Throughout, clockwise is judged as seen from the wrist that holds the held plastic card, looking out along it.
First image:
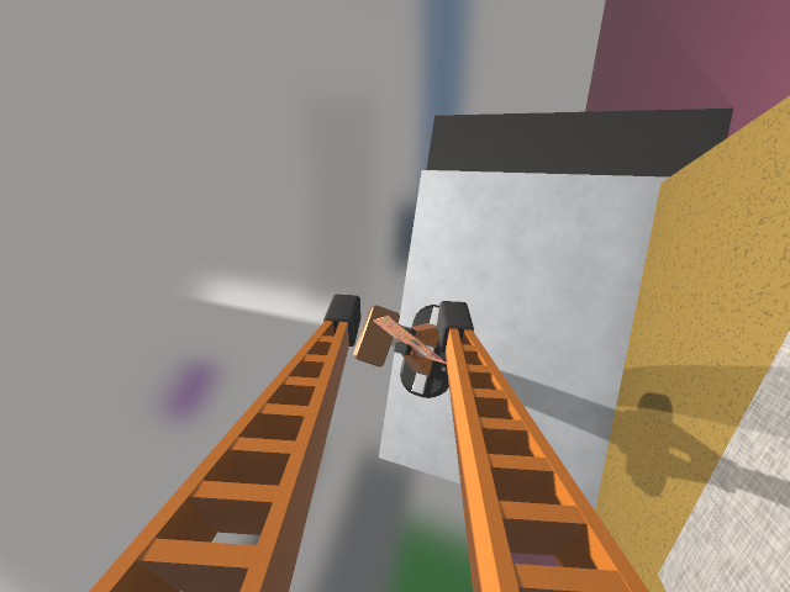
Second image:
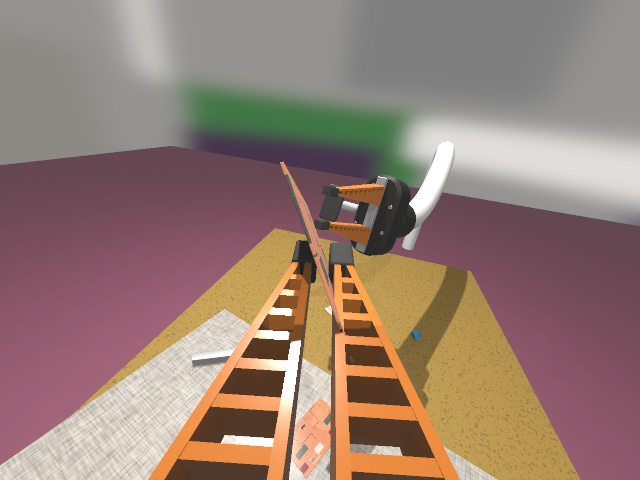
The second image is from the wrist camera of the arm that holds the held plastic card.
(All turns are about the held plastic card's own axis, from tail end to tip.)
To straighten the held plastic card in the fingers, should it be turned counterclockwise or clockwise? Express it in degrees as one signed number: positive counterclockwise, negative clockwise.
-23
